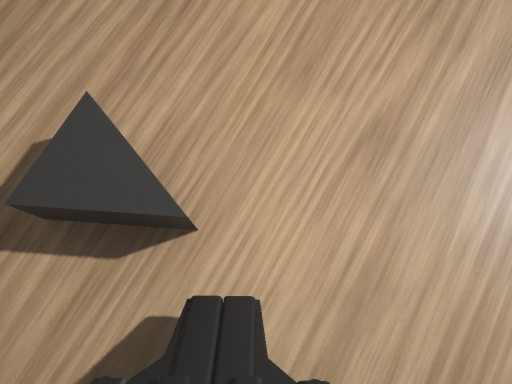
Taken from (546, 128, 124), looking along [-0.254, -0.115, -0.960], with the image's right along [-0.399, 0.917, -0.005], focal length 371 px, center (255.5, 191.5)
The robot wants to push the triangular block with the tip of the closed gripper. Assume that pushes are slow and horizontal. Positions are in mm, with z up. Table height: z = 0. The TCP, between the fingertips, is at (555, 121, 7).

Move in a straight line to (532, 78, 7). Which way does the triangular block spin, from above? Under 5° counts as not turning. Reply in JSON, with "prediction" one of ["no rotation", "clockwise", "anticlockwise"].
{"prediction": "anticlockwise"}
